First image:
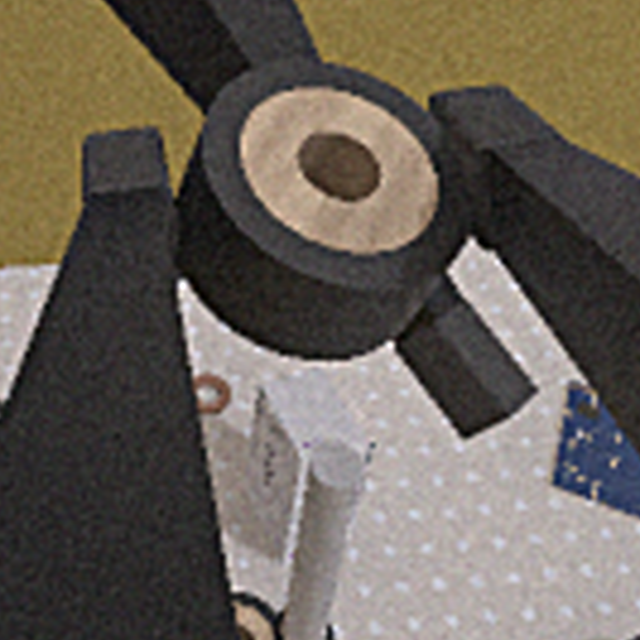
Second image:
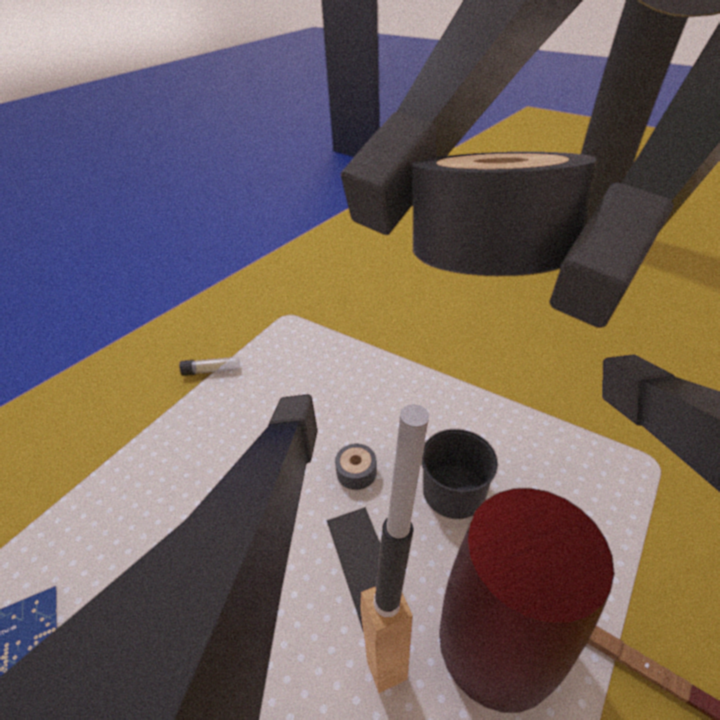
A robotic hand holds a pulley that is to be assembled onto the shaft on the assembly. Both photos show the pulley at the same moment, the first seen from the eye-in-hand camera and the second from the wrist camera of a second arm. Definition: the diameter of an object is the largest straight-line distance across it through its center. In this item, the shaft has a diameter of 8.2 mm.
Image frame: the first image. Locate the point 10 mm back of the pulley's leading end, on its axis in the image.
(319, 200)

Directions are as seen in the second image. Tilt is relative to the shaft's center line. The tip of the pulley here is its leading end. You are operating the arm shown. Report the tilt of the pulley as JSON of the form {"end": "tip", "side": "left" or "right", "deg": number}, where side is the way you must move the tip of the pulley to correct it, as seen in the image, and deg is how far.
{"end": "tip", "side": "left", "deg": 8}

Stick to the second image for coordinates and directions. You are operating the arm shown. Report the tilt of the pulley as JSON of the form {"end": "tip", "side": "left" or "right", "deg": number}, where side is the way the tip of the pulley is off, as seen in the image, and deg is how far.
{"end": "tip", "side": "right", "deg": 8}

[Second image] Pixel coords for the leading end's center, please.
(493, 252)

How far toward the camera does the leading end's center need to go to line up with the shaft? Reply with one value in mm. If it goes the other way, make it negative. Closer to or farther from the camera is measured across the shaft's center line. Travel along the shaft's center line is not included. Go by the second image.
-3

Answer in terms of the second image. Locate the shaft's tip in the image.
(414, 414)

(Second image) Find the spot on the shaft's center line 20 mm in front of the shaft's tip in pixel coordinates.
(422, 360)

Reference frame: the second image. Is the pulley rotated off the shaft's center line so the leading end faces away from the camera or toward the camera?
toward

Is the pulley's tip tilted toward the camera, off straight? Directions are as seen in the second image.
Yes.

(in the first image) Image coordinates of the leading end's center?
(293, 246)

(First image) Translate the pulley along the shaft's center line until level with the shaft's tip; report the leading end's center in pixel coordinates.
(266, 475)

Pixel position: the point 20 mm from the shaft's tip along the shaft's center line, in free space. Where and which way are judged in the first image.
(350, 388)

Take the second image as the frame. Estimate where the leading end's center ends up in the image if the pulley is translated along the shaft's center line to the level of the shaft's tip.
(452, 430)

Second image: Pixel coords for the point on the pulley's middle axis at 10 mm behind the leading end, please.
(497, 200)

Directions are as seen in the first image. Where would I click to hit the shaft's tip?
(336, 463)

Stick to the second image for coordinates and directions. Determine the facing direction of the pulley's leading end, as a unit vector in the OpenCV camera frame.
[0.05, 0.89, 0.46]
